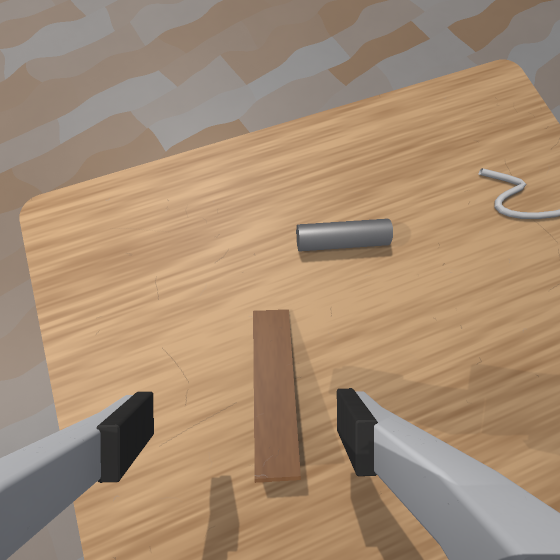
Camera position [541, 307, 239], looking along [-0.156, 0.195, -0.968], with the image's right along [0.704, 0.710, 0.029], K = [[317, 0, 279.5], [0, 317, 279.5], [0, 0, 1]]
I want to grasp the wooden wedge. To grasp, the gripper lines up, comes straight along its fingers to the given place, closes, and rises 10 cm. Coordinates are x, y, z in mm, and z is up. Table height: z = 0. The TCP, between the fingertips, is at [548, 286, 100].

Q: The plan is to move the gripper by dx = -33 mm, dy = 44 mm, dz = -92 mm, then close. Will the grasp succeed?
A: No
